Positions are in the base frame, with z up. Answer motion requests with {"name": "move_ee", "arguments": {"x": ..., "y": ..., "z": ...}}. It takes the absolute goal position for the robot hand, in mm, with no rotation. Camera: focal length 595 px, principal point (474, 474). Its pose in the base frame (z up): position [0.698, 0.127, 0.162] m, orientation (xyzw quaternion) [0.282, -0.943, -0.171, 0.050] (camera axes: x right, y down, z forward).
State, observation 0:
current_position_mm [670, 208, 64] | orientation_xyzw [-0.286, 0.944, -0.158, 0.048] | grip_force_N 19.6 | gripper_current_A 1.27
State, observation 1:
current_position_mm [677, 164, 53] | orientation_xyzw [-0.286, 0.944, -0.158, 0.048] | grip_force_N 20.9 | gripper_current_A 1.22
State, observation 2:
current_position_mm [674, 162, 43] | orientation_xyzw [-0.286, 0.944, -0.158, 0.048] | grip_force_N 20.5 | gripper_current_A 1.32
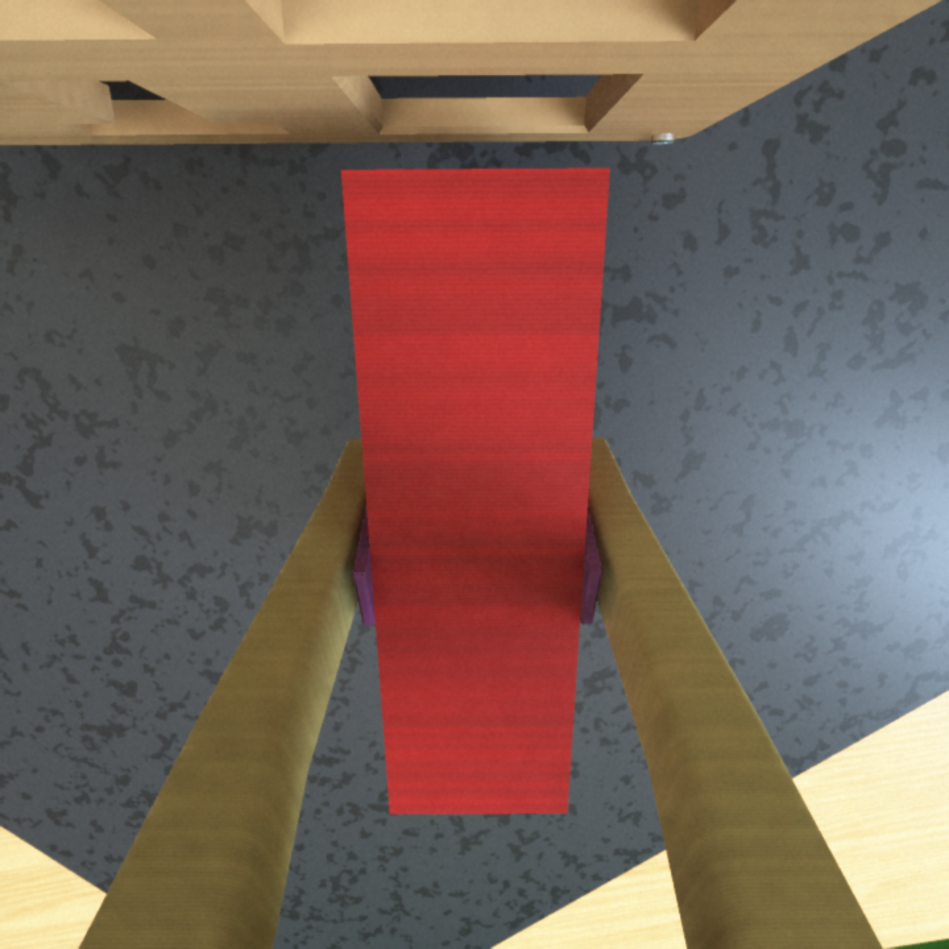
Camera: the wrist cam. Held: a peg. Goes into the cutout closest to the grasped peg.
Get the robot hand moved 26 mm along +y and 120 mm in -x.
{"name": "move_ee", "arguments": {"x": 554, "y": 188, "z": 43}}
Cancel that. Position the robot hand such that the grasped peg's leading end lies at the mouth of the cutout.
{"name": "move_ee", "arguments": {"x": 678, "y": 153, "z": 45}}
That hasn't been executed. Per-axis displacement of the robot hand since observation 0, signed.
[4, -46, -21]
